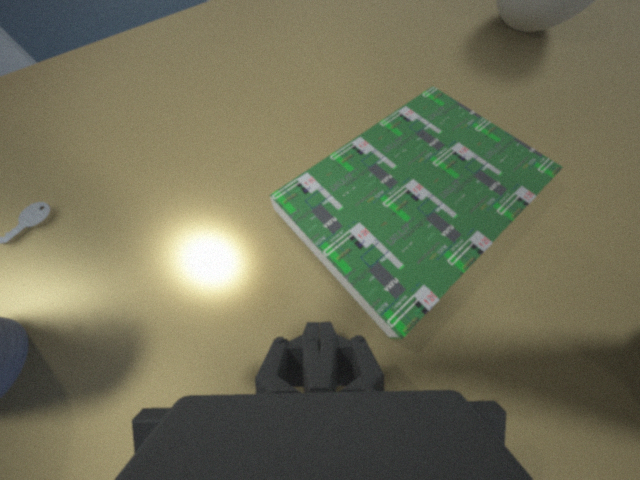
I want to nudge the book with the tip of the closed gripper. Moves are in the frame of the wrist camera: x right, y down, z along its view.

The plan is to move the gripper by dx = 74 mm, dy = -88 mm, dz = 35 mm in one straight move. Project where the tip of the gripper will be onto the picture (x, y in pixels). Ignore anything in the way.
(414, 206)

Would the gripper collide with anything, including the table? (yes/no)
yes

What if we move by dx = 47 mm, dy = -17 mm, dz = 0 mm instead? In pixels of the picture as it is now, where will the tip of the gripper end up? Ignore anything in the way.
(394, 310)

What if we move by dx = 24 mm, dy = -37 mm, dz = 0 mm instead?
(358, 278)

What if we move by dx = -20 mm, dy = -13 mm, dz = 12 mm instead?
(290, 311)
